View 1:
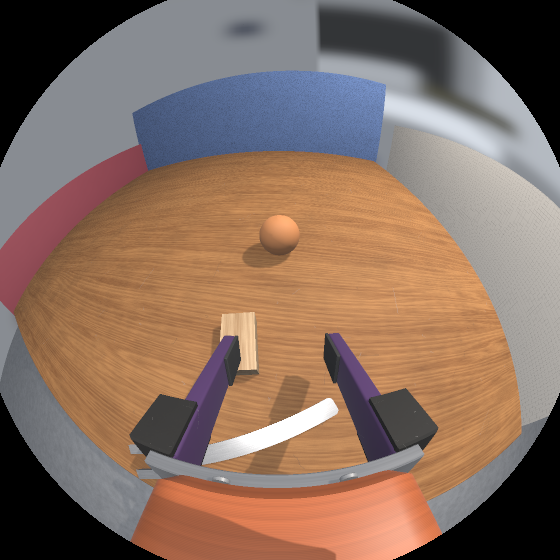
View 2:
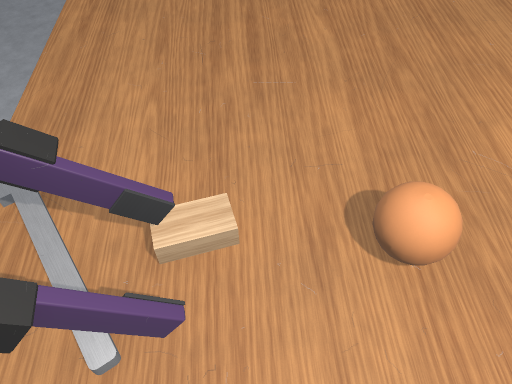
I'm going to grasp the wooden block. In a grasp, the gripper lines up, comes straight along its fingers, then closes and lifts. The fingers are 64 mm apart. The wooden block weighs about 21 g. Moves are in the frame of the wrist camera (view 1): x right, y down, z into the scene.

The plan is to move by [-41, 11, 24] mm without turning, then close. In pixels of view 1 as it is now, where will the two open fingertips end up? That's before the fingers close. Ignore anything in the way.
[204, 346] and [271, 348]

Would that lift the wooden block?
Yes

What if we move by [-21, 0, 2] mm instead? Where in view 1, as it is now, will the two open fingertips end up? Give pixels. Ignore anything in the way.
[214, 345] and [296, 346]

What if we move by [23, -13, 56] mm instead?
[272, 317] and [333, 315]
